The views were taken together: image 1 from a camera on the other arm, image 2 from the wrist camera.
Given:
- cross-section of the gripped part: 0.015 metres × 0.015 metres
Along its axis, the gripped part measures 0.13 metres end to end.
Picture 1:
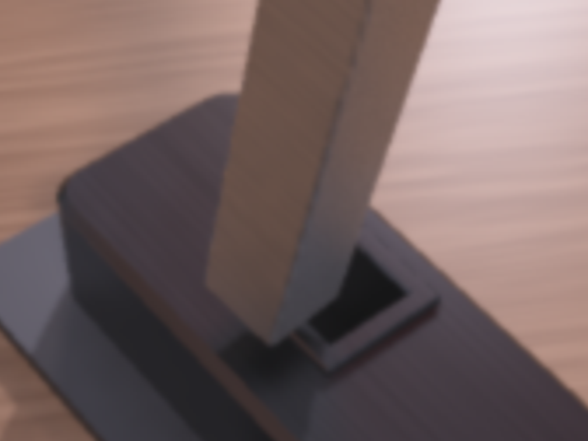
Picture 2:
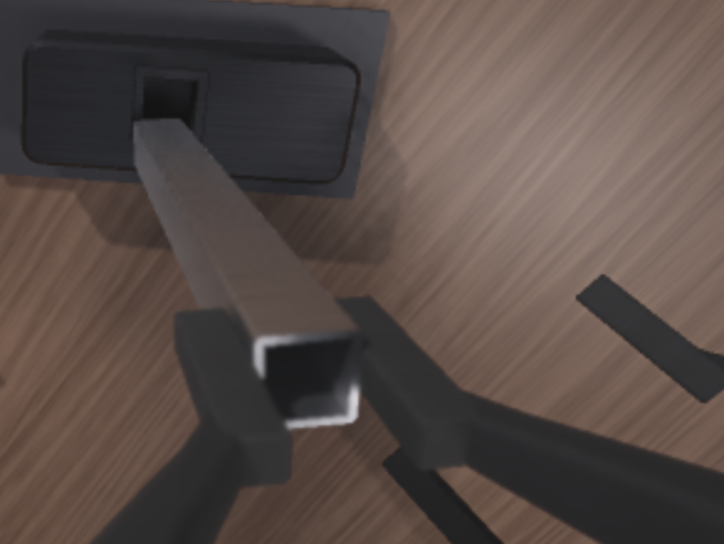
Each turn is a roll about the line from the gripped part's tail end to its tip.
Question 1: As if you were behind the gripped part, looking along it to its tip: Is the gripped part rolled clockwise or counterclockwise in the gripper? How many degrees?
0°
